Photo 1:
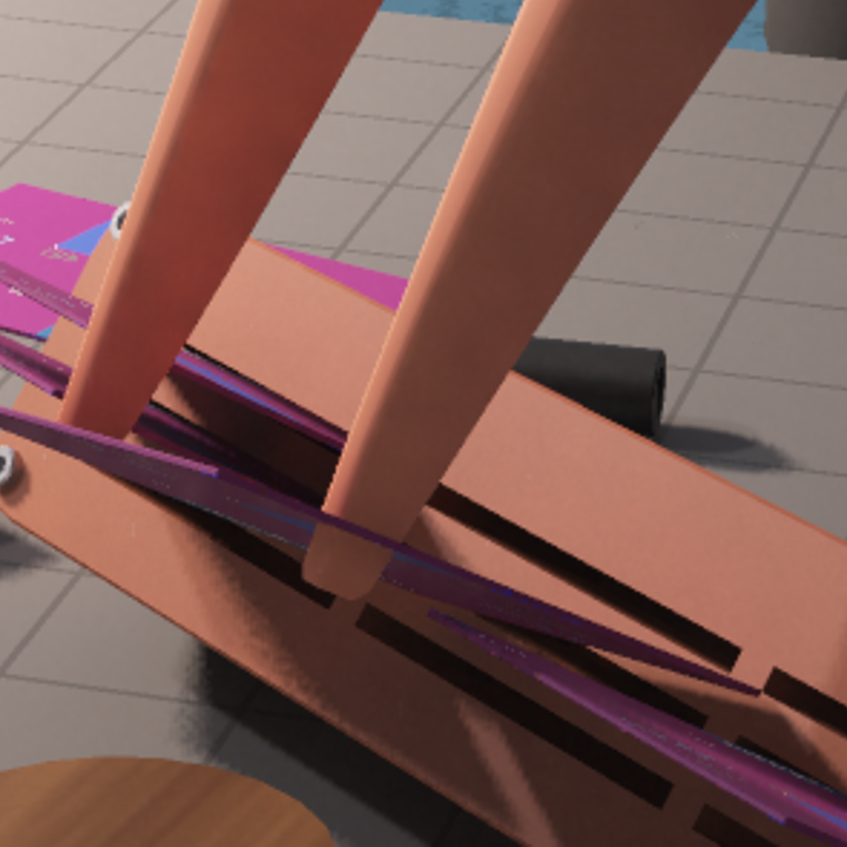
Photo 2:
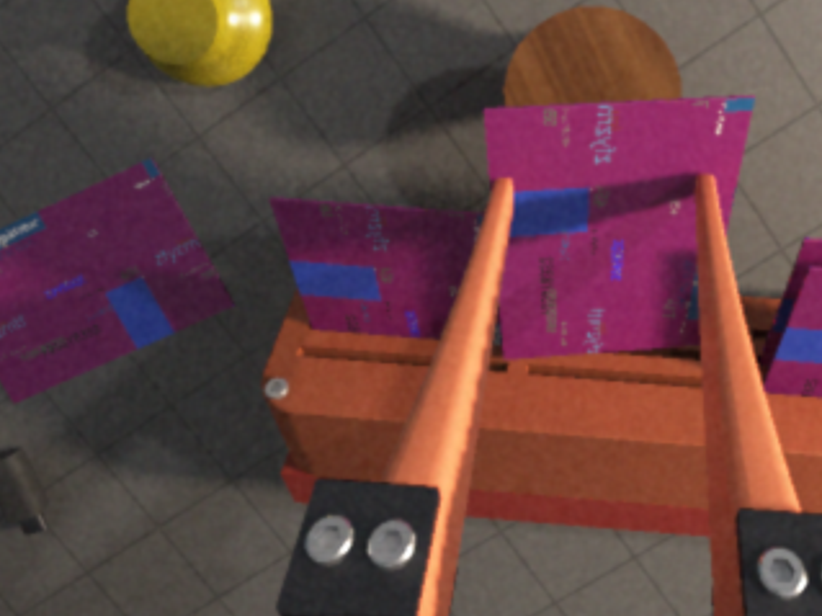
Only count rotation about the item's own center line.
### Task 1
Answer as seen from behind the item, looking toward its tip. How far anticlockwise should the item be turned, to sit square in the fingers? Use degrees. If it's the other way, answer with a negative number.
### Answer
-9
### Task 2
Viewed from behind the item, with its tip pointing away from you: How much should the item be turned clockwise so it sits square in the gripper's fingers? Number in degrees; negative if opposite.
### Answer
9
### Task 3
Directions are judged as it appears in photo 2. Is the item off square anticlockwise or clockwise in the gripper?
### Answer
anticlockwise
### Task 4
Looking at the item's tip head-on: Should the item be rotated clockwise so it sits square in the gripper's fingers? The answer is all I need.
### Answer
no
